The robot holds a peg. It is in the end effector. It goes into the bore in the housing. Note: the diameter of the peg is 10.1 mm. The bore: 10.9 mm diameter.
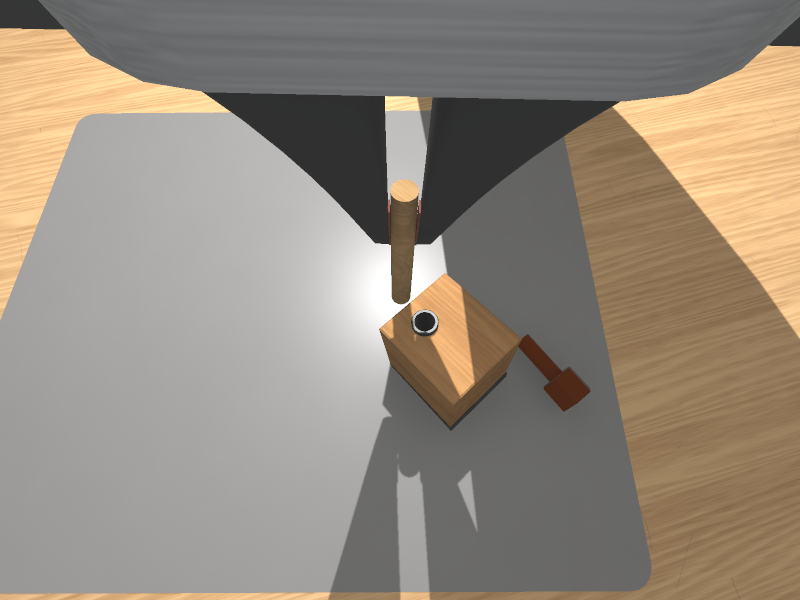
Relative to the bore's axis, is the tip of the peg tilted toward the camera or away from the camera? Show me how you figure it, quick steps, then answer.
If it were straight, the peg would be seen about 28° from end-on
It's seen about 26° from end-on
Its tail end leans 28 - 26 = 2° toward the camera, so its tip points away from the camera
So: away

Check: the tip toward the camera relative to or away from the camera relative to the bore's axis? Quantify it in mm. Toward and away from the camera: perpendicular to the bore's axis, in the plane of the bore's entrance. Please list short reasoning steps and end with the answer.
Tip at (400, 295), bore at (424, 321)
Gap along the axis ≈ 2.5 mm
Pushed straight in, it lands at (401, 297)
Its miss has a component of 26.4 px away from the camera
Scale that way ≈ 1.7 px/mm
Offset = 26.4 / 1.7 = 15.5 mm
So: 15.5 mm away

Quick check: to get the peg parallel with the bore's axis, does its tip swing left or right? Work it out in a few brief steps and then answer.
Tip at (400, 295)
50 mm back along its center line: (402, 243)
If it were straight, that would be at (391, 240)
The difference has a component of 11.1 px right
At about 2.36 px/mm, that's 11.1 / 2.36 = 4.7 mm
Its tail end leans asin(4.7 / 50) = 5° that way, so its tip points left
So: right

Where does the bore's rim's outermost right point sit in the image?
(435, 320)

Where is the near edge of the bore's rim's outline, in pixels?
(426, 331)

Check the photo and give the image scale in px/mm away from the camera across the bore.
1.8

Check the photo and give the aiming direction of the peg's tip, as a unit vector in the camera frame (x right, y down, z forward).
[-0.01, 0.44, 0.90]

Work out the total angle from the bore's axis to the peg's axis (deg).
6
